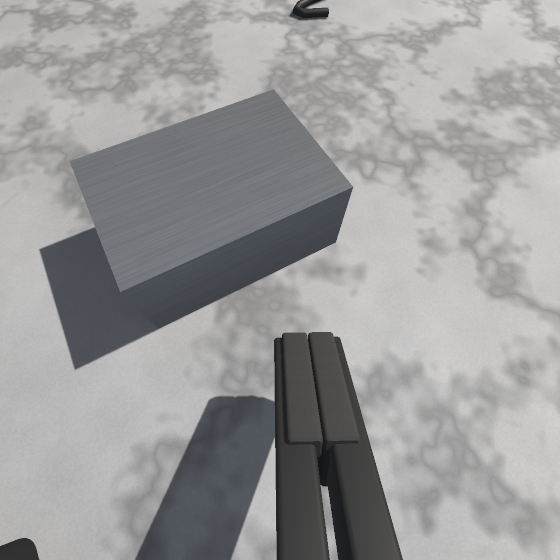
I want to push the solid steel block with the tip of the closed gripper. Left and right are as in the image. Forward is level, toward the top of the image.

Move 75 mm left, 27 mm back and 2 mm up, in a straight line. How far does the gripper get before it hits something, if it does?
All the way

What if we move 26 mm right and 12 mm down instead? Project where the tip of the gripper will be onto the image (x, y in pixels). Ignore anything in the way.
(379, 362)

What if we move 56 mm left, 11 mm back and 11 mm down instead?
(127, 395)

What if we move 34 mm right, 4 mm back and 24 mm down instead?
(394, 379)
